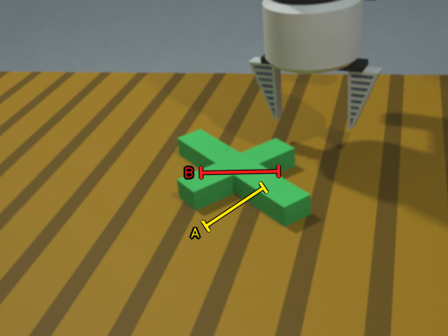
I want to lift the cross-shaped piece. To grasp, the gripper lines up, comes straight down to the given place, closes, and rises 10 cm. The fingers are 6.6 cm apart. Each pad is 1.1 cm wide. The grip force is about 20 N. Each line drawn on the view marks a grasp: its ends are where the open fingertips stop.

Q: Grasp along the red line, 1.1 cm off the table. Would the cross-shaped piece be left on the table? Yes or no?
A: No
